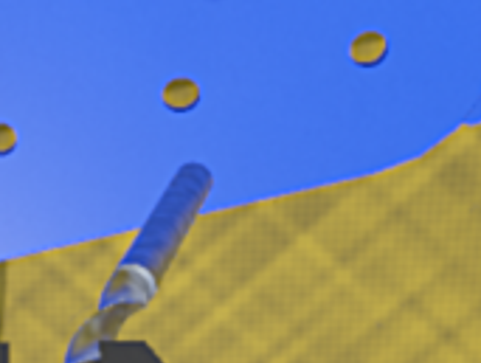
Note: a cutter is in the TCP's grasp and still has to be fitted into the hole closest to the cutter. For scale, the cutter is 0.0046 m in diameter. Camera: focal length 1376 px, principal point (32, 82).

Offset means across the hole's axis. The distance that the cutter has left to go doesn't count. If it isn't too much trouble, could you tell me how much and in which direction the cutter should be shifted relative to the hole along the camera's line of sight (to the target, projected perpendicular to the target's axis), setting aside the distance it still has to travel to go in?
3 mm toward the camera

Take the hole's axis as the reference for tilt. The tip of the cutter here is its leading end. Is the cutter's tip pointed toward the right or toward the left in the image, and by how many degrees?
Toward the right, 16°

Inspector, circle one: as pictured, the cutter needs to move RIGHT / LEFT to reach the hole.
Right

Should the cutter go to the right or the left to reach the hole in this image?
The right

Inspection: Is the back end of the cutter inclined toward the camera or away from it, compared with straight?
The back end is inclined 8° toward the camera.

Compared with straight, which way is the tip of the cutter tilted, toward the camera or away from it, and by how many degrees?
Away from the camera, 8°

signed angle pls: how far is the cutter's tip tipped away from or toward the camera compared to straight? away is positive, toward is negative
+8°
